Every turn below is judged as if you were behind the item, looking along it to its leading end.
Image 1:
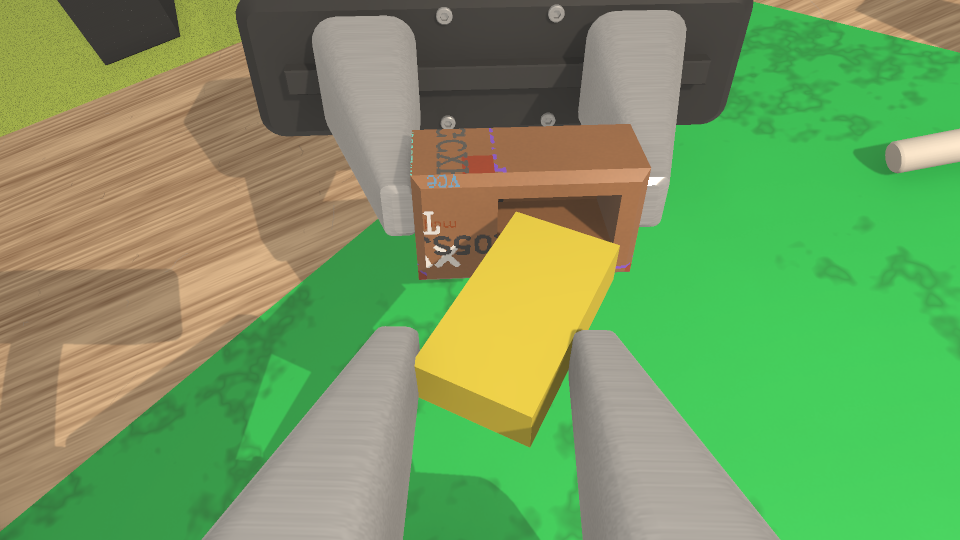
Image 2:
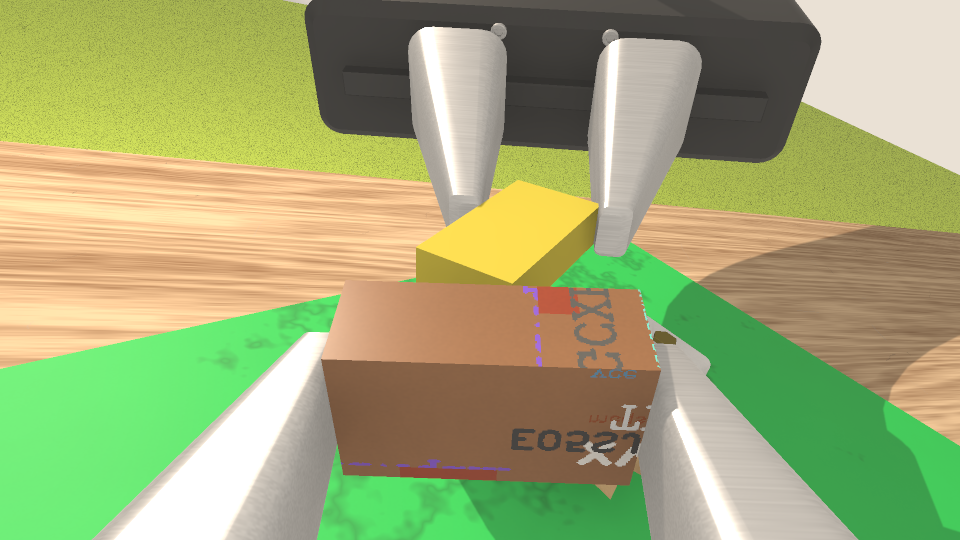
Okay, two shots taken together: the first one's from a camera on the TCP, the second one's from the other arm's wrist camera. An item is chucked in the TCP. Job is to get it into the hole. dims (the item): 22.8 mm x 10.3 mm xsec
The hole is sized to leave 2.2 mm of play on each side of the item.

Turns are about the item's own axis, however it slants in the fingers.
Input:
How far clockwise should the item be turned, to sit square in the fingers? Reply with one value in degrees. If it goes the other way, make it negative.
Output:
1
